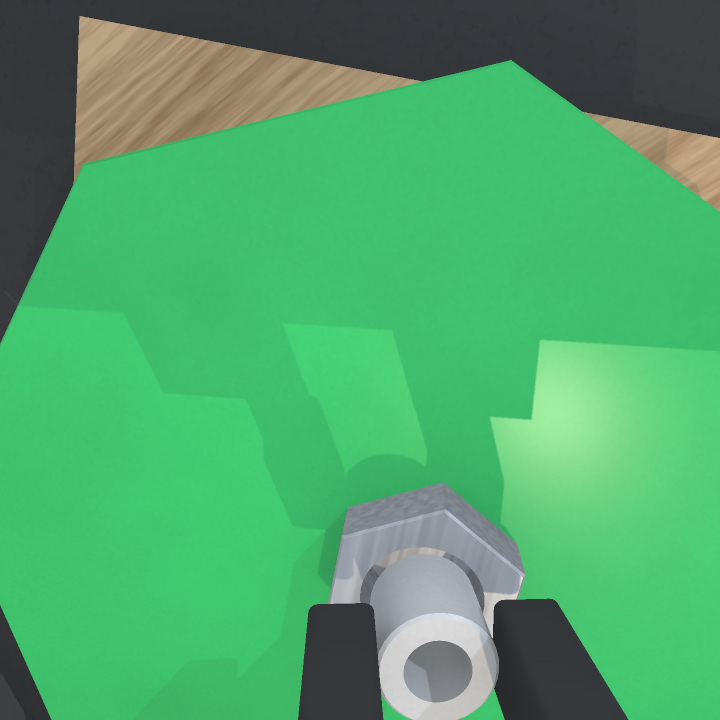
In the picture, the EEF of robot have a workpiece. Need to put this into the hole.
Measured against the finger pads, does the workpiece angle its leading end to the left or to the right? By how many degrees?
0 degrees

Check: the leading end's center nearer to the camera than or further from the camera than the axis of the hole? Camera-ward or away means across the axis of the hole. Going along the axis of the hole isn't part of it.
Nearer

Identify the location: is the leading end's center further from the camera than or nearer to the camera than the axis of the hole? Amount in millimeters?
Nearer, 2 mm

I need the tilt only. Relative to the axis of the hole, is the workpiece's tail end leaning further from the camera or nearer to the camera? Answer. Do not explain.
Nearer

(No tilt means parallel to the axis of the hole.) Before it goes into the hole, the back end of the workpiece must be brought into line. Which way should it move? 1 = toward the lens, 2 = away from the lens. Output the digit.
2

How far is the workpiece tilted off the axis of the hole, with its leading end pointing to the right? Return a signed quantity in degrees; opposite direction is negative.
-7

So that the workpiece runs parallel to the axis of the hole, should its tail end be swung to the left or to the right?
Left

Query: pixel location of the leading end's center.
(422, 602)

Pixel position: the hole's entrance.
(421, 600)

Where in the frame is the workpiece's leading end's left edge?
(370, 604)

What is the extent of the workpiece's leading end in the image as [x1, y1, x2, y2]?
[370, 554, 474, 649]

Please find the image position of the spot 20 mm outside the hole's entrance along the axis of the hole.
(422, 704)

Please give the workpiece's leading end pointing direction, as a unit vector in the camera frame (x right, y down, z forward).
[-0.03, -0.18, 0.98]

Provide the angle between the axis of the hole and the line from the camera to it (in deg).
39 degrees

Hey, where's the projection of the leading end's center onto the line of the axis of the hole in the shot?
(421, 612)

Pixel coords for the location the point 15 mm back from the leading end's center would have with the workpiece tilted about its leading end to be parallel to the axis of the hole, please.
(423, 678)

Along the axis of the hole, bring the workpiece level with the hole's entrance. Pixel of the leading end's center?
(422, 591)
